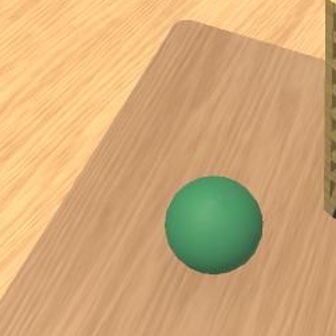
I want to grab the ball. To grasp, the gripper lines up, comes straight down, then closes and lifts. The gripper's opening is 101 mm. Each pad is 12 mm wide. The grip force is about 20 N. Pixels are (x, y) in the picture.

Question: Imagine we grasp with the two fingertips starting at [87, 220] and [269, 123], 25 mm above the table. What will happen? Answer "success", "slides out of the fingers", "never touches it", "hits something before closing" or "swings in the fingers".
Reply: never touches it
